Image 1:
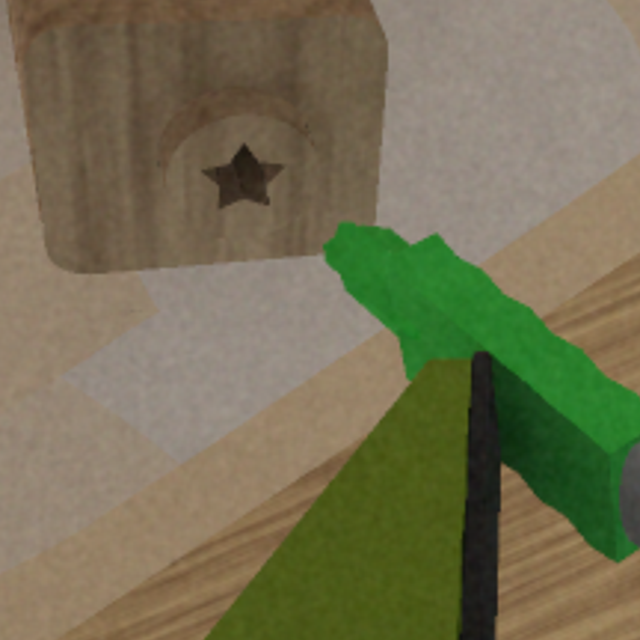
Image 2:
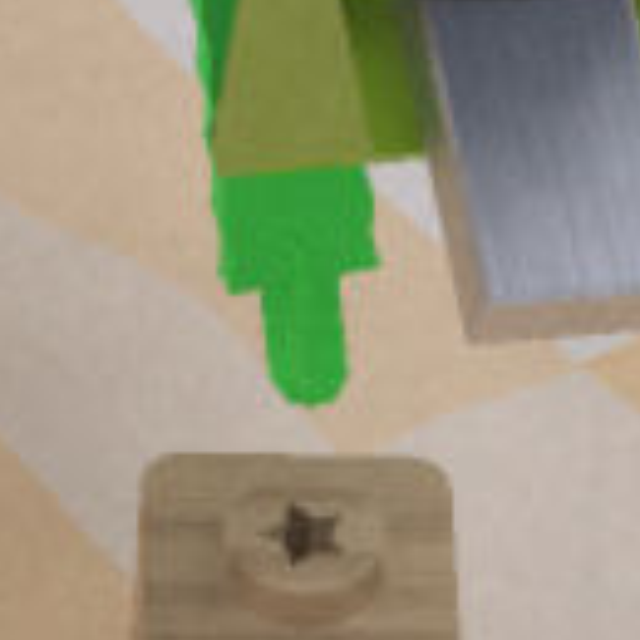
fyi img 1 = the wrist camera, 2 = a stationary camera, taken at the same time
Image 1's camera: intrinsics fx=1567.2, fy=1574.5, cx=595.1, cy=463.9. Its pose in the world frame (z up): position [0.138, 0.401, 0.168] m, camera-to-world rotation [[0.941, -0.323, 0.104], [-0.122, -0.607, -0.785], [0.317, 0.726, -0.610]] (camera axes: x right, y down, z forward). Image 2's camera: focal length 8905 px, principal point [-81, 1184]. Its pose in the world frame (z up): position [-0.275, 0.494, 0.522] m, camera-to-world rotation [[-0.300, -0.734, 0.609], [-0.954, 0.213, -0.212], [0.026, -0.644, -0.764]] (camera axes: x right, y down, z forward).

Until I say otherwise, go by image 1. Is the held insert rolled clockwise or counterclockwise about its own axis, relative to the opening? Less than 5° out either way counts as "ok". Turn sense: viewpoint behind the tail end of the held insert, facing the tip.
counterclockwise
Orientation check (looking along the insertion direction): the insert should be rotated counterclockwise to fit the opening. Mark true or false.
False
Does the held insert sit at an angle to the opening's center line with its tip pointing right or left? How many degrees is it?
left, 21°
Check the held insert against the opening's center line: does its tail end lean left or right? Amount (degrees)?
right, 21°
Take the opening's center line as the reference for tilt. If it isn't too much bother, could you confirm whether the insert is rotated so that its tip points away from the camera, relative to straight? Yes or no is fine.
Yes
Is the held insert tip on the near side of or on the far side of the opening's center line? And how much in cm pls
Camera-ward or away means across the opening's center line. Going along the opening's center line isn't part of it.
far side, 0.18 cm
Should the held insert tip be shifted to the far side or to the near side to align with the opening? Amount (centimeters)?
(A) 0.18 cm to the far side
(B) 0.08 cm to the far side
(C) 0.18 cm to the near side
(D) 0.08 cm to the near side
C
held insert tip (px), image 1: [343, 240]
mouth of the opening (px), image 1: [243, 179]
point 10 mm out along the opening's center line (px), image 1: [269, 266]
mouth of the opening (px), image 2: [305, 534]
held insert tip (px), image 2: [313, 399]
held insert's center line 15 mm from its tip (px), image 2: [292, 204]
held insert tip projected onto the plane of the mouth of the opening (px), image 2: [306, 475]
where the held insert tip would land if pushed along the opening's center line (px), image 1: [321, 177]
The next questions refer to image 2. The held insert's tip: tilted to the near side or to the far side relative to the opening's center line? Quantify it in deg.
near side, 19°
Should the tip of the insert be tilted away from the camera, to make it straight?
Yes
